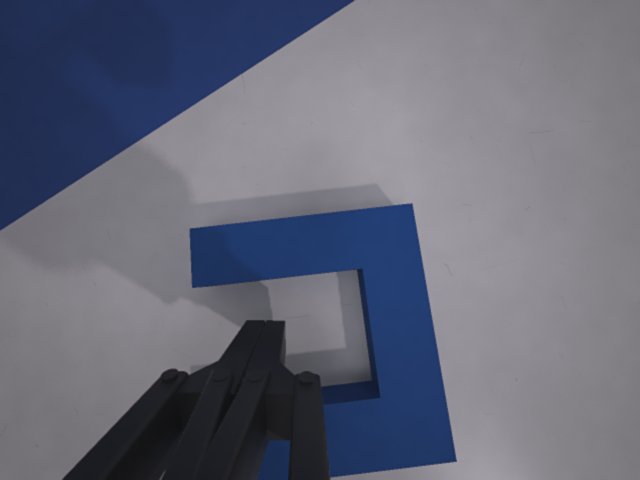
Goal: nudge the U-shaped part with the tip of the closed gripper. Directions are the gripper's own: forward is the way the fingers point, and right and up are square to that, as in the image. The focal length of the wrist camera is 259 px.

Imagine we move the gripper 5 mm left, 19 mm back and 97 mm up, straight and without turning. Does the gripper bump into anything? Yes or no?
No

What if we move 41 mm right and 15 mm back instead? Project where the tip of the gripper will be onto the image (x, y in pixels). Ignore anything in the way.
(365, 360)

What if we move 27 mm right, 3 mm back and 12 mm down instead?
(326, 366)
